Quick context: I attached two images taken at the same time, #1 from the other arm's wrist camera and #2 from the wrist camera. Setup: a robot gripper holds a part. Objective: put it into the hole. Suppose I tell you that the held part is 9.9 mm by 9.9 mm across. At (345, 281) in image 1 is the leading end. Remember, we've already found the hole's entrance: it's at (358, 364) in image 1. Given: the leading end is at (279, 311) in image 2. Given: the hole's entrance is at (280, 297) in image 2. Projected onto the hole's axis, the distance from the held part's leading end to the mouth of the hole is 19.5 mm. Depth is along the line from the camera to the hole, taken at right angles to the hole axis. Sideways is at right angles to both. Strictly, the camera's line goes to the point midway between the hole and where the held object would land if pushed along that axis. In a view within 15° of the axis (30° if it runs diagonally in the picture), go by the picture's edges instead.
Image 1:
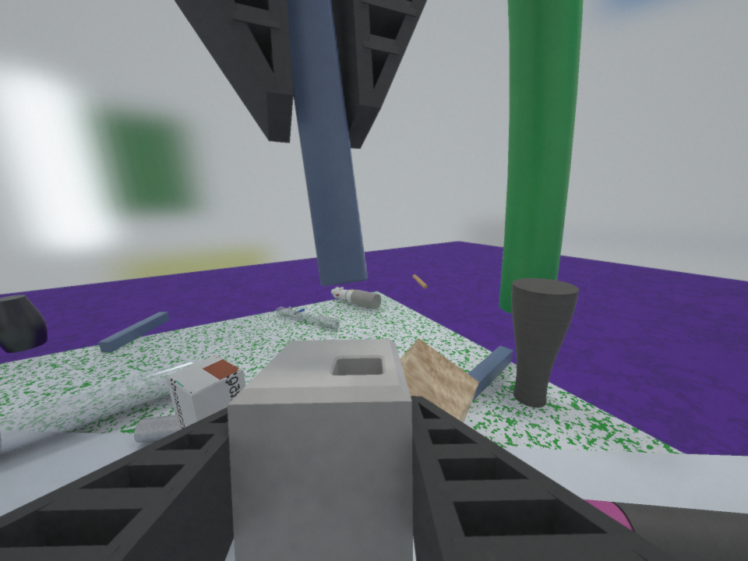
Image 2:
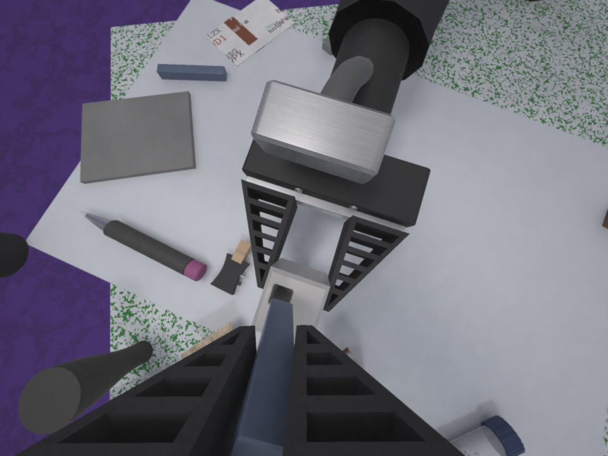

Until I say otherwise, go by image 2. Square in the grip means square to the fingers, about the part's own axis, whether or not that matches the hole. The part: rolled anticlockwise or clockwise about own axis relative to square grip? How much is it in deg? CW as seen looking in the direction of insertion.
19 deg clockwise

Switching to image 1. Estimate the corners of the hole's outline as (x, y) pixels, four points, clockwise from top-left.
(337, 356), (381, 355), (383, 373), (330, 374)

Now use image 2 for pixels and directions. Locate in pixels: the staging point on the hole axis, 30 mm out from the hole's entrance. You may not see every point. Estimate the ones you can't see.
(269, 319)

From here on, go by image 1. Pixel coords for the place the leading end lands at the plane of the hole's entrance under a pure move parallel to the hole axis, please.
(347, 364)

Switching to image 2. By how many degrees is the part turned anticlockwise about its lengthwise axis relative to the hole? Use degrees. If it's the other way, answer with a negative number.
0

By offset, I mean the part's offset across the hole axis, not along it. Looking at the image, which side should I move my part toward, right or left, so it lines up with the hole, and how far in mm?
Left, 2.4 mm

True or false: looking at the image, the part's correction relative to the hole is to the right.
False

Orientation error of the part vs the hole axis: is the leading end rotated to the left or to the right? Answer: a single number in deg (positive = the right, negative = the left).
-6

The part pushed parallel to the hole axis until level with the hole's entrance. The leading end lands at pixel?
(285, 298)

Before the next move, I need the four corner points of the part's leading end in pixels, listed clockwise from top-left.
(272, 298), (292, 304), (285, 323), (266, 318)

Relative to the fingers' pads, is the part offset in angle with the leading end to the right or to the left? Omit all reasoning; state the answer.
left

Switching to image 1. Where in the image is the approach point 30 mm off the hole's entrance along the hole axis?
(356, 234)

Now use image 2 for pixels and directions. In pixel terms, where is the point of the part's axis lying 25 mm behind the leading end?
(275, 338)

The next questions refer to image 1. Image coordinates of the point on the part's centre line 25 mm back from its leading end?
(330, 169)
